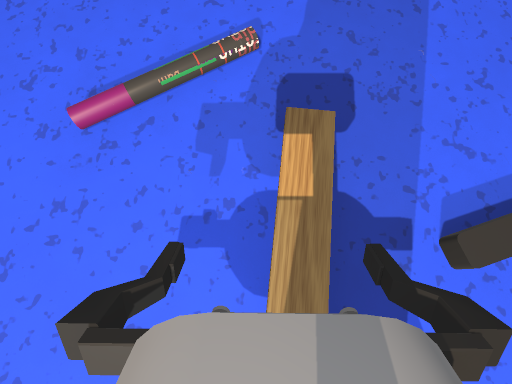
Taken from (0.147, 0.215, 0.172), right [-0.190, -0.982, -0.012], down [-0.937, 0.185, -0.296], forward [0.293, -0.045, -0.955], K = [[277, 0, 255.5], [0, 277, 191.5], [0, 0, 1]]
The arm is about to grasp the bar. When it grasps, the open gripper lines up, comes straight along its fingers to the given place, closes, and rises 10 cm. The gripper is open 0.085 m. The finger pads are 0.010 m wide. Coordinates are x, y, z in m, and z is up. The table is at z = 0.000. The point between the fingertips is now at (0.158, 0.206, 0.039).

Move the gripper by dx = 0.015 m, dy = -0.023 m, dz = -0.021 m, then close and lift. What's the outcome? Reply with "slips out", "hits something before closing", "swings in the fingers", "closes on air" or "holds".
closes on air
